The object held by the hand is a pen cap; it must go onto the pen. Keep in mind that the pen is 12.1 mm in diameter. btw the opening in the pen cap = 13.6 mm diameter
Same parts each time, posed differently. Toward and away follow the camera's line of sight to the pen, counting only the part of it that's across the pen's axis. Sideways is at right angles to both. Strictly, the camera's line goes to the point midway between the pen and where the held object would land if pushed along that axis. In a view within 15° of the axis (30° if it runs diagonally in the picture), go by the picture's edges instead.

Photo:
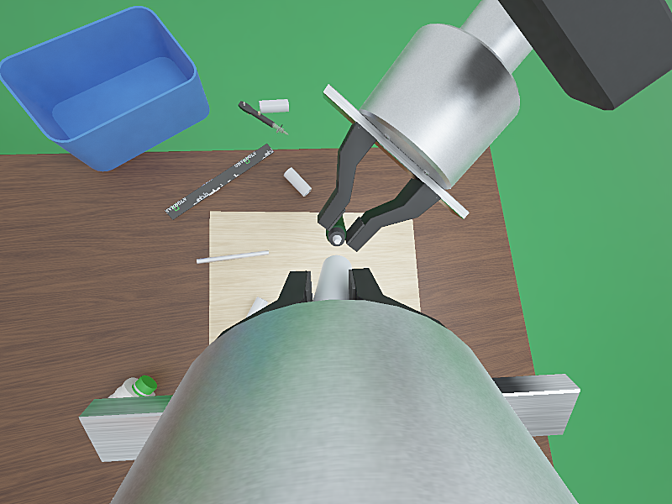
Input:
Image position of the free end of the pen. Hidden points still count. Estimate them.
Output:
(337, 242)

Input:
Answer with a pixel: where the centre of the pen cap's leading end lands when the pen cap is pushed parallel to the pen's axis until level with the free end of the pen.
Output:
(335, 248)

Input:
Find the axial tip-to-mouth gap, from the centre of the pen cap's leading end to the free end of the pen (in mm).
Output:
31

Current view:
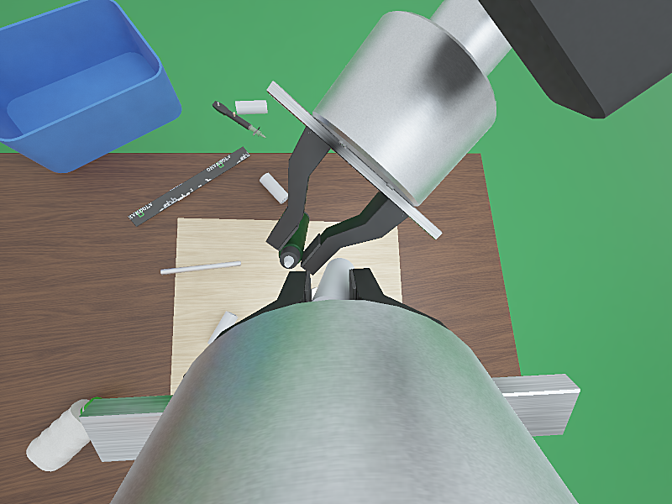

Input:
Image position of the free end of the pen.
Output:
(287, 264)

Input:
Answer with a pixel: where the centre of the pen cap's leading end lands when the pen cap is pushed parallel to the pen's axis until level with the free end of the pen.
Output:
(340, 269)

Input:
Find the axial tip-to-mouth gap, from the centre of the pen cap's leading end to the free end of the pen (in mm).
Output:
3

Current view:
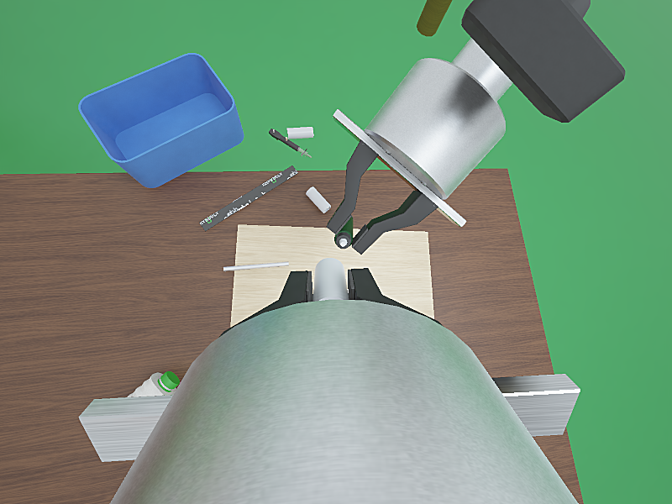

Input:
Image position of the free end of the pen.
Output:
(342, 244)

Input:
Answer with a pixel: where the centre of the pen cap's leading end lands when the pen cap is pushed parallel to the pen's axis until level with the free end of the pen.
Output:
(335, 246)

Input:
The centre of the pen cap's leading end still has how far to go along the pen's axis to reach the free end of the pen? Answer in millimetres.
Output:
Unclear at this size: about 46 to 69 mm. A closer look would settle it.

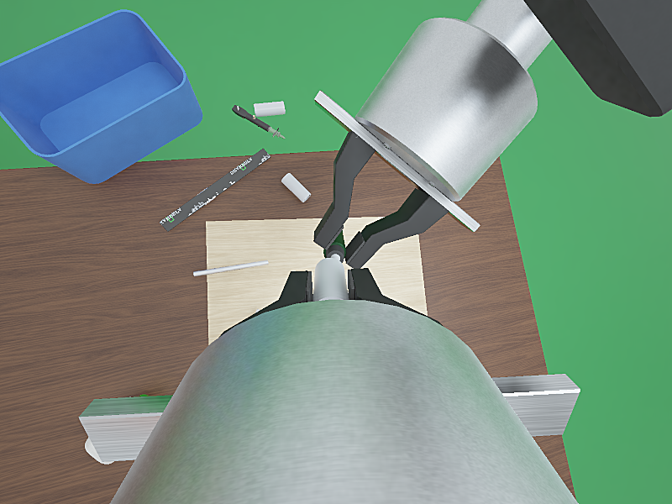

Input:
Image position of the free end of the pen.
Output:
(335, 262)

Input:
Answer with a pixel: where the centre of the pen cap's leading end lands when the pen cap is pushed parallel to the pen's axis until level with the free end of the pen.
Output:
(329, 263)

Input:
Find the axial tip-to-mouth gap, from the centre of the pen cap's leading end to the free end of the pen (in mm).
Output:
11

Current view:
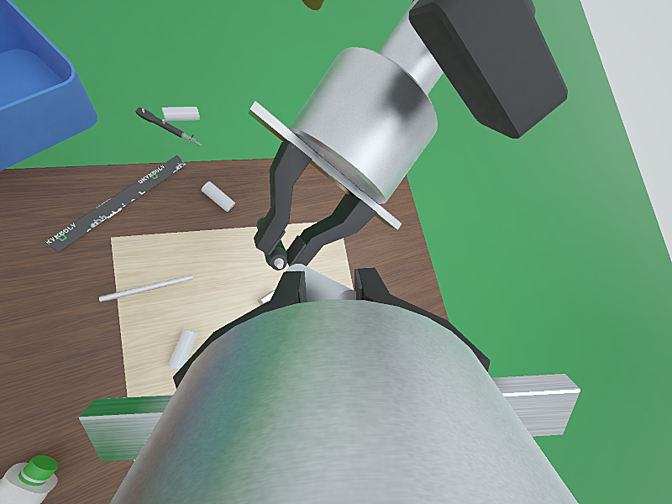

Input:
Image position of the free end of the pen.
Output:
(280, 266)

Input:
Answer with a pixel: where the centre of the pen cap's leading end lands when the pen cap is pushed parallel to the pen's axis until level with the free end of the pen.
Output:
(288, 261)

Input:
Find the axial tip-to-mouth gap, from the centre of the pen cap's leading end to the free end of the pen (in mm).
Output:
25

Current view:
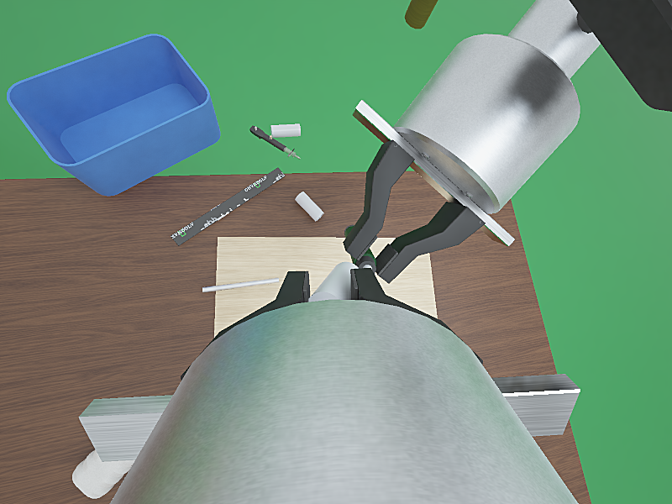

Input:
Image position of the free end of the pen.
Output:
(368, 272)

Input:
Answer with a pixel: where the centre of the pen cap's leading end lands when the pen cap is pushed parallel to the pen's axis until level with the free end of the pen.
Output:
(346, 273)

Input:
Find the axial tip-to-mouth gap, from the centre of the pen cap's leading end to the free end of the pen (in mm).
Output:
4

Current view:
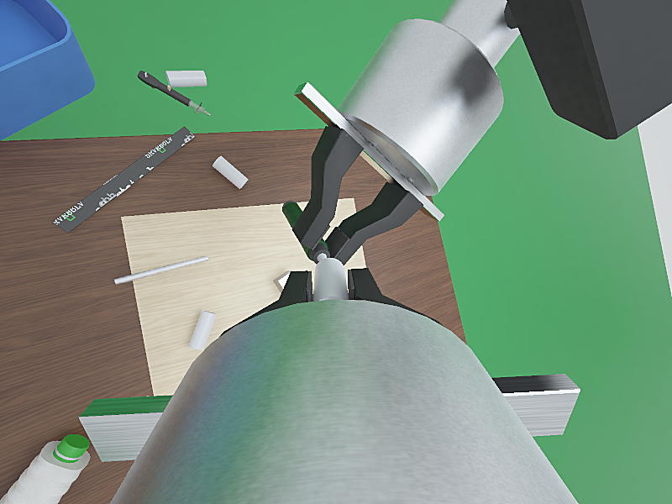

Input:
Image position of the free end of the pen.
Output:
(324, 262)

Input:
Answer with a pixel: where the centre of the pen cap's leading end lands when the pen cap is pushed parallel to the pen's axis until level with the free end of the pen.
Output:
(324, 263)

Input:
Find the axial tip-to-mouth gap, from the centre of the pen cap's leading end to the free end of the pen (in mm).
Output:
10
